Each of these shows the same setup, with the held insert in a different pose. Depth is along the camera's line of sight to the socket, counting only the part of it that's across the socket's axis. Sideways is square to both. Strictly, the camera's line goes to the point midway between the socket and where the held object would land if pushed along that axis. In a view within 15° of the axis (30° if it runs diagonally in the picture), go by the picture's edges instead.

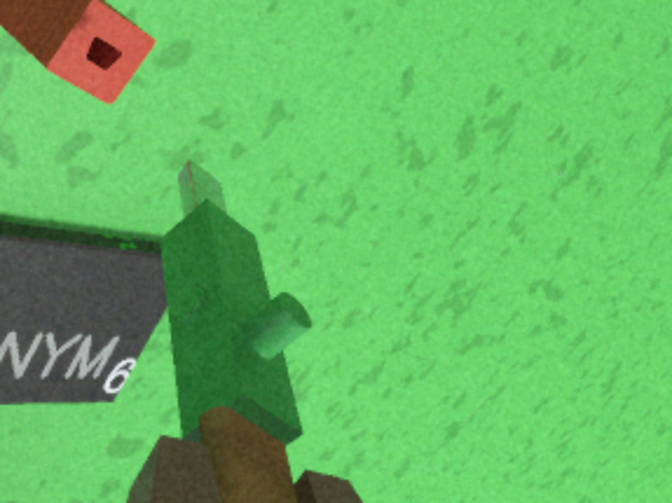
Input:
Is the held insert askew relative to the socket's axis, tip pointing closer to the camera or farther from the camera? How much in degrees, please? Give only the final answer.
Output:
farther, 23.2°
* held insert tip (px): (196, 175)
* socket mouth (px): (102, 54)
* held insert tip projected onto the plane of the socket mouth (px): (87, 76)

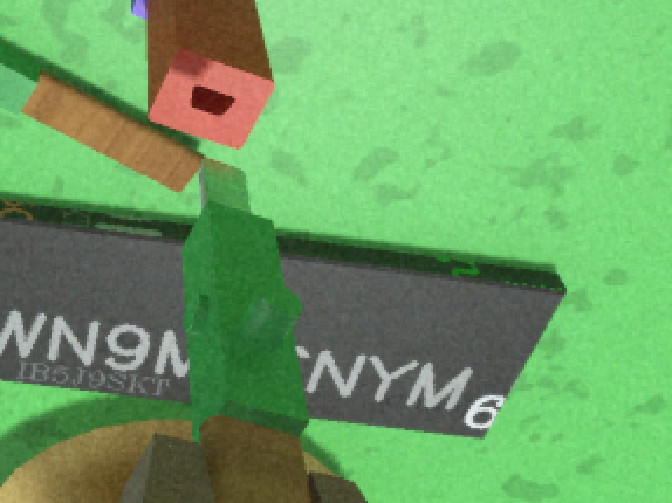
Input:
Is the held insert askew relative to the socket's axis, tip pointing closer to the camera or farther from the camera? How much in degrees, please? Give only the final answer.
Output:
0.0°
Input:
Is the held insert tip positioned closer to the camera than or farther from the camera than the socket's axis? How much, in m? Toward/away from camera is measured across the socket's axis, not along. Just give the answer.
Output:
0.0000 m
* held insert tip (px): (219, 170)
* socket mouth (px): (210, 101)
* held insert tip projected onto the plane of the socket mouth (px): (210, 101)

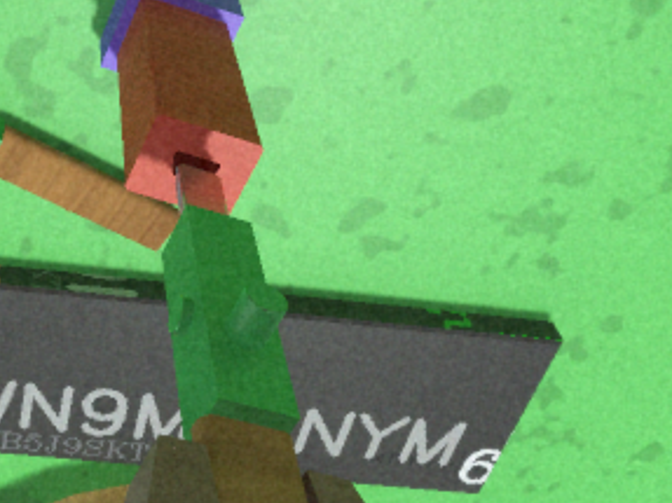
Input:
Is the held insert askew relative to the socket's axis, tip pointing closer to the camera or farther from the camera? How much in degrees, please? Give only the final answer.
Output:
farther, 0.1°
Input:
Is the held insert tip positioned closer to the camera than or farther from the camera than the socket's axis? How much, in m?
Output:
farther, 0.0002 m
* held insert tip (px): (194, 176)
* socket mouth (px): (193, 168)
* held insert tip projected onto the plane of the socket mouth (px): (193, 169)

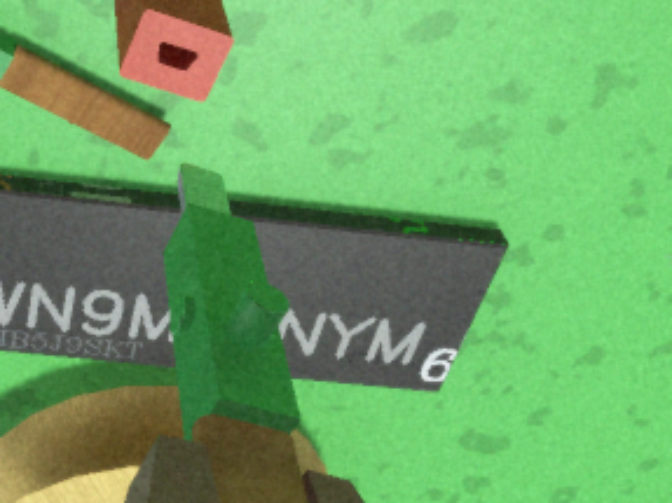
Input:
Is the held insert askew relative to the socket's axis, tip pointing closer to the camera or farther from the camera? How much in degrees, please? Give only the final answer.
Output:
0.0°
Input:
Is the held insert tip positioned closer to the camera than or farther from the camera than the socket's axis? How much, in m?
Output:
0.0000 m
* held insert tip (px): (196, 175)
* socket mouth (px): (175, 57)
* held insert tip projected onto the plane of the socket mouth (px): (175, 57)
